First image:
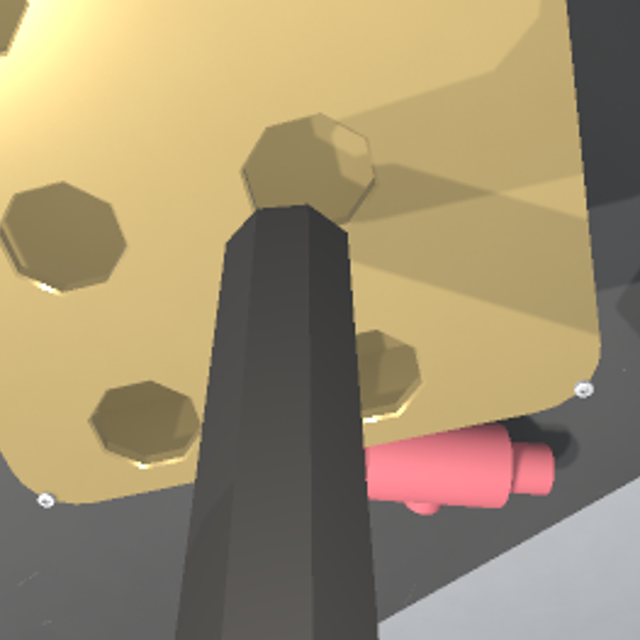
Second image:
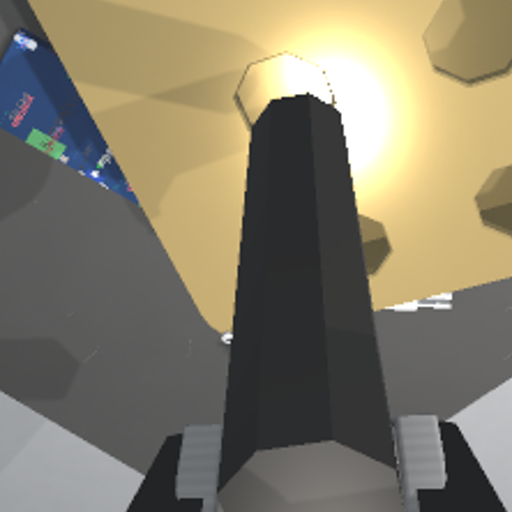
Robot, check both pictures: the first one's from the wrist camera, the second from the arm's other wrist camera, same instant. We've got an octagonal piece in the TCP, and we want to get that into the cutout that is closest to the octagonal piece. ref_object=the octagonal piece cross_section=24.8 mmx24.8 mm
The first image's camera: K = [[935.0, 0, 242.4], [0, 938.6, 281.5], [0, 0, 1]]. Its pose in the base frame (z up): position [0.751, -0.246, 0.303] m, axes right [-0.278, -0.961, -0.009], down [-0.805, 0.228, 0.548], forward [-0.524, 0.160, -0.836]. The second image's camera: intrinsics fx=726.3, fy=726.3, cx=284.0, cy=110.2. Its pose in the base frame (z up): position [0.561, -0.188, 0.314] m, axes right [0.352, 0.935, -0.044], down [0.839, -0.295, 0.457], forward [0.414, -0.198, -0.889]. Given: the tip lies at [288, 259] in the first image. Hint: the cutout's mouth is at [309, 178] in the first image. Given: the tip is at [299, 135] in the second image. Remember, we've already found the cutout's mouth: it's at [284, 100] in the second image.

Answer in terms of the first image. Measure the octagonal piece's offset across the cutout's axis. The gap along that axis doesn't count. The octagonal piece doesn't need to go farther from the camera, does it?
No, it doesn't.

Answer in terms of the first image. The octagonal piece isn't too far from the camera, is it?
Yes, it is.

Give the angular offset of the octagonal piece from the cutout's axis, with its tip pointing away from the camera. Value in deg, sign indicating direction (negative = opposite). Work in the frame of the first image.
-0.6

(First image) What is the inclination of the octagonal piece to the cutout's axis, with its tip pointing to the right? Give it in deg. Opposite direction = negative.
2.6

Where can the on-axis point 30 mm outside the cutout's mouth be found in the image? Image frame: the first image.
[317, 246]

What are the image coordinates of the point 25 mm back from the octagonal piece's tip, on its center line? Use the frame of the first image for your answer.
[287, 332]

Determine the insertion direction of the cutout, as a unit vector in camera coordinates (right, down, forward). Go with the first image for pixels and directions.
[0.01, -0.55, 0.84]

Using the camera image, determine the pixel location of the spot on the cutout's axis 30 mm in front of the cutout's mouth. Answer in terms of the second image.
[279, 148]

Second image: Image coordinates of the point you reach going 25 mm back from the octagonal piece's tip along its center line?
[301, 184]

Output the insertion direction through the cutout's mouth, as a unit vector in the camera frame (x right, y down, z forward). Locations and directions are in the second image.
[0.04, -0.46, 0.89]

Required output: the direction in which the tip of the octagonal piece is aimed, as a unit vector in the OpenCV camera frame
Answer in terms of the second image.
[0.00, -0.44, 0.90]

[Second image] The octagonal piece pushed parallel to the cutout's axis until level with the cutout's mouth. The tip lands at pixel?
[301, 89]

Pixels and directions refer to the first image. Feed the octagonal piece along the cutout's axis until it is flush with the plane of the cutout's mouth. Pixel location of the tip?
[284, 191]

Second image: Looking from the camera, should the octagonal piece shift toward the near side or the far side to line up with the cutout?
Far side

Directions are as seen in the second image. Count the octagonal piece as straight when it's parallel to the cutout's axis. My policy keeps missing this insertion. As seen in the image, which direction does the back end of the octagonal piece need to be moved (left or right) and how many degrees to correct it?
Left, 2.4 degrees
